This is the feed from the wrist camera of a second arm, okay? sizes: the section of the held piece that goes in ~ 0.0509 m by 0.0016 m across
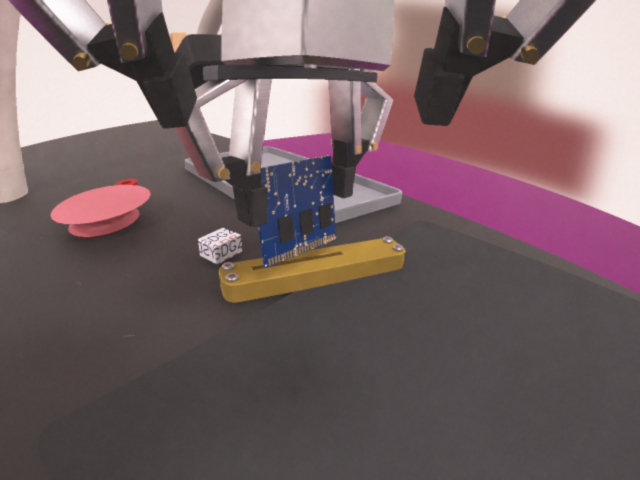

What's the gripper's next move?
Tilt the held piece's back end 6 deg right and 7 deg closer to the camera, pivoting on its leading end. Roll it 21 deg clockwise, as seen from its back end. Move the held piece 2 mm left and 5 mm farther from the camera. Then guide it straight in.

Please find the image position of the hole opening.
[298, 259]

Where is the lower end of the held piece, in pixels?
[302, 252]

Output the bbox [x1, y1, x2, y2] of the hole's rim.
[251, 251, 343, 269]

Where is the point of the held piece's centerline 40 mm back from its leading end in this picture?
[296, 178]

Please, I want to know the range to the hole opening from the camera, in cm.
19.8 cm

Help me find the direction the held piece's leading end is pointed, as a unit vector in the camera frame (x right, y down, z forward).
[0.07, 0.94, 0.33]

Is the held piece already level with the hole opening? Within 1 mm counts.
no

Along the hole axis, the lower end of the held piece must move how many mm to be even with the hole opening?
7 mm

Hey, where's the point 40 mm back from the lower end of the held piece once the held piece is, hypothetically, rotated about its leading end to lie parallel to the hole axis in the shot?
[304, 180]

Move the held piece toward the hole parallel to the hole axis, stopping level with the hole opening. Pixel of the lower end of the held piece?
[302, 264]
